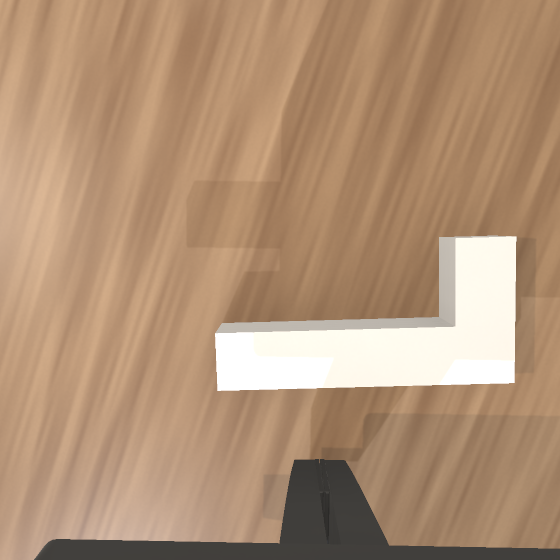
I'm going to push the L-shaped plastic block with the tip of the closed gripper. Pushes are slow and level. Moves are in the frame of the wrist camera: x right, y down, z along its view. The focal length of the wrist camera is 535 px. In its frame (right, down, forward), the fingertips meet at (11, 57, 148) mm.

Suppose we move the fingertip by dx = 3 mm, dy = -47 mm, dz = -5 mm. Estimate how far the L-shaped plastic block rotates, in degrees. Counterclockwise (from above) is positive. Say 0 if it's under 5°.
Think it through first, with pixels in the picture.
The push goes from (318, 485) to (331, 318).
In the picture, it goes mostly up.
The center of mass is at (386, 335).
The push's line passes left of the center of mass.
Pushing up, left of the center of mass, turns it clockwise.
Answer: -31
